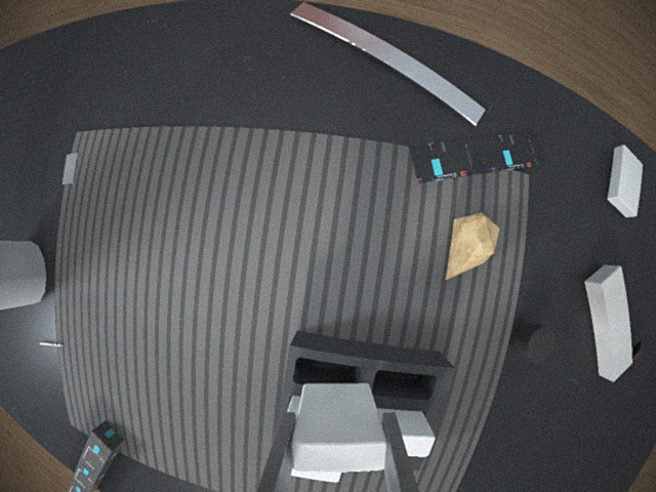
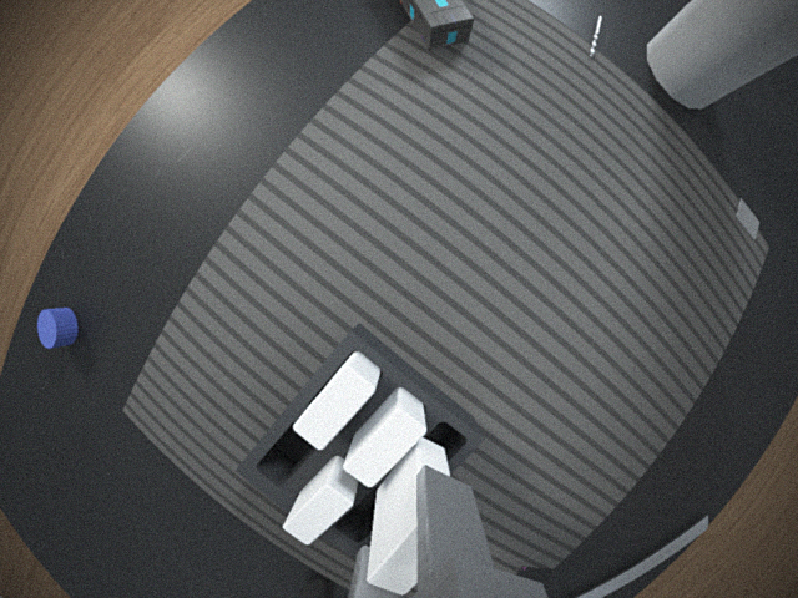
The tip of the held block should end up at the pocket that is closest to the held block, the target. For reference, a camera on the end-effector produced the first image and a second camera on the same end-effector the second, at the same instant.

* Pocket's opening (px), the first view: (326, 375)
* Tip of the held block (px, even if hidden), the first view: (336, 395)
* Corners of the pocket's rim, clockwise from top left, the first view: (296, 356), (362, 367), (356, 393), (292, 382)
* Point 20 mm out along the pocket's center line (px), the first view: (325, 389)
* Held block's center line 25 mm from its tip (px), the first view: (337, 415)
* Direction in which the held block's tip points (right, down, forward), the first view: [0.00, 0.03, 1.00]
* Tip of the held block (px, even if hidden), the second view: (410, 471)
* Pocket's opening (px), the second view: (429, 457)
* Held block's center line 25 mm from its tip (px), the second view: (410, 499)
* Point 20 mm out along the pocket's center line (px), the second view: (431, 475)
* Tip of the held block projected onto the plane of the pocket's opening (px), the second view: (409, 460)
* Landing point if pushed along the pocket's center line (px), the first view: (336, 386)
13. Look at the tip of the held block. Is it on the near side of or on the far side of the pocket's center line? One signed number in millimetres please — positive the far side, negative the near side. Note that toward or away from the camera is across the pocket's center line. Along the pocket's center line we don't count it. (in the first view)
8
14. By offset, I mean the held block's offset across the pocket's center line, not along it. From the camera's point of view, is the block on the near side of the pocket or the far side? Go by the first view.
The far side.
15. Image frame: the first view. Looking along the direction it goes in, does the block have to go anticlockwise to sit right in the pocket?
No
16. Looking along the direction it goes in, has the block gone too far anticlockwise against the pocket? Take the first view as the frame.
Yes
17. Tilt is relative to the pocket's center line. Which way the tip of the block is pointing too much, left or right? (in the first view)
It points too much to the left.
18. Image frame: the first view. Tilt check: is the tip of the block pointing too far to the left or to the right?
left
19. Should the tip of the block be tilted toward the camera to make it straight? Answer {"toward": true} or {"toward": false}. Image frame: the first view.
{"toward": true}
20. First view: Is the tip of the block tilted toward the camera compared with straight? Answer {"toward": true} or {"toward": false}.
{"toward": false}
